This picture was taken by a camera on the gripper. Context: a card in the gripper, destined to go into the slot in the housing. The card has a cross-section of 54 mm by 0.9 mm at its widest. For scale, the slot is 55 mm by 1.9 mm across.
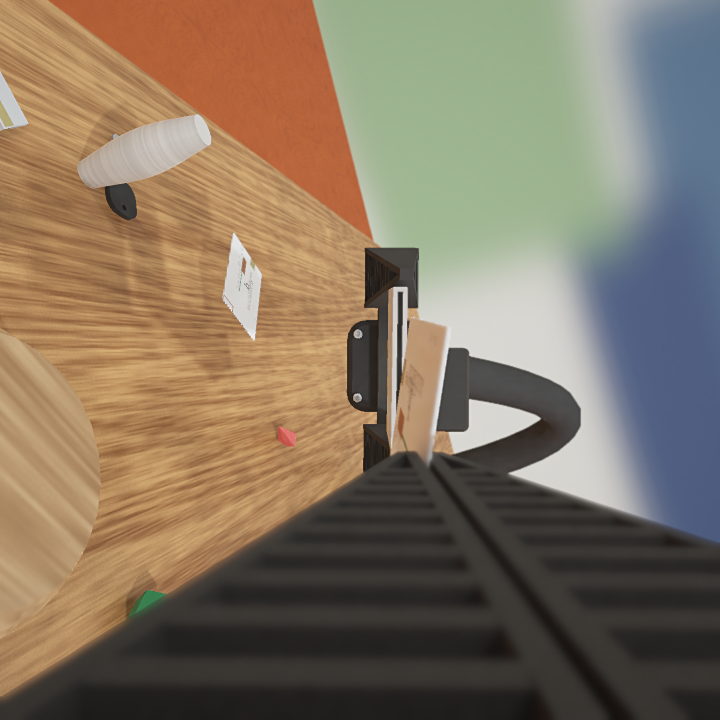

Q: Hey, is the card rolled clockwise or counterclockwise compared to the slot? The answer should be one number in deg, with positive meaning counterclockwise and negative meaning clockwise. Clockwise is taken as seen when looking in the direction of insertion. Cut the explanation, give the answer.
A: -7

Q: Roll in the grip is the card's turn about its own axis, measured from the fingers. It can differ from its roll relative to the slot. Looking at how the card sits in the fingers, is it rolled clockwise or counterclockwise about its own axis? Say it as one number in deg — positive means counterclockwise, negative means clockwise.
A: -7

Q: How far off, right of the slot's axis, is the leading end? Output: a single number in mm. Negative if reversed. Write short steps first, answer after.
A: Leading end at (399, 397), slot at (399, 371)
Gap along the axis ≈ 9.0 mm
Pushed straight in, it lands at (398, 393)
Its miss has a component of 0.9 px left
Scale that way ≈ 2.89 px/mm
Offset = 0.9 / 2.89 = 0.3 mm
Final answer: -0.3

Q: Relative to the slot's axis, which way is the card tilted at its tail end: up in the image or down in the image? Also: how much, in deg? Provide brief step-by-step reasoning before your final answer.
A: Leading end at (399, 397)
50 mm back along its center line: (412, 427)
If it were straight, that would be at (412, 427)
The difference has a component of 0.0 px up in the image
At about 3.91 px/mm, that's 0.0 / 3.91 = 0.0 mm
Its tail end leans asin(0.0 / 50) = 0° that way
Final answer: 0°

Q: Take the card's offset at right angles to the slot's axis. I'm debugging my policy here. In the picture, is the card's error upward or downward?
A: Downward

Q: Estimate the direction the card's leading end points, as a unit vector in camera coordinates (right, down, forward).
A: [0.00, -0.09, 1.00]
